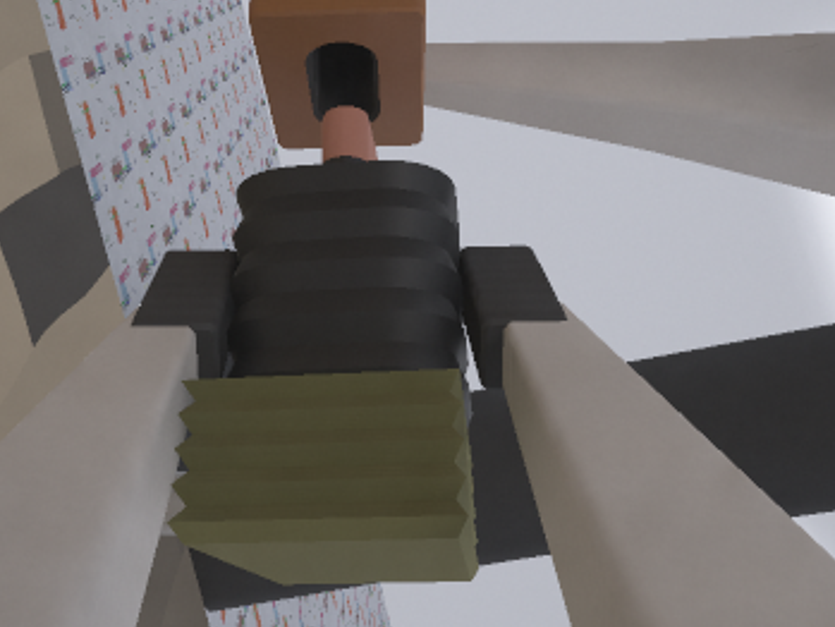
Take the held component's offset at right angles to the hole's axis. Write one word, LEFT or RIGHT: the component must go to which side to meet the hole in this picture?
LEFT
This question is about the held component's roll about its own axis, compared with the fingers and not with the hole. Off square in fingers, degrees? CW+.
-8°
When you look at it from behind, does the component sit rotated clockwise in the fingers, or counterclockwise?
counterclockwise
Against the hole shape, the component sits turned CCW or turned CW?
CCW
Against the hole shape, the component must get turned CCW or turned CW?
CW
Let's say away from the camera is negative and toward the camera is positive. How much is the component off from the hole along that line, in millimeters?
-1.7 mm
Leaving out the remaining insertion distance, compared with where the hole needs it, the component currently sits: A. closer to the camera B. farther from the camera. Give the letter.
B
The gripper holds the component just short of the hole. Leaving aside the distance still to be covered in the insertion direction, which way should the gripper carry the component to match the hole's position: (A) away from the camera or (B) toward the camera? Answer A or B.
B
